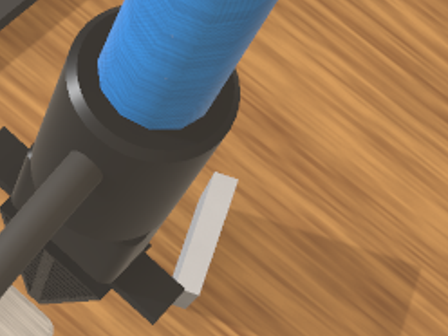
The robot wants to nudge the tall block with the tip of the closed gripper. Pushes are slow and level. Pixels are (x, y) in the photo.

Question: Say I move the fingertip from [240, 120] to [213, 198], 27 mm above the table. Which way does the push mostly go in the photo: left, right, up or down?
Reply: down

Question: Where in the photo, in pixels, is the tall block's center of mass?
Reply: [199, 243]

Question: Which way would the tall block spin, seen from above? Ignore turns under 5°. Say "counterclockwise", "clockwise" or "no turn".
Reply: no turn
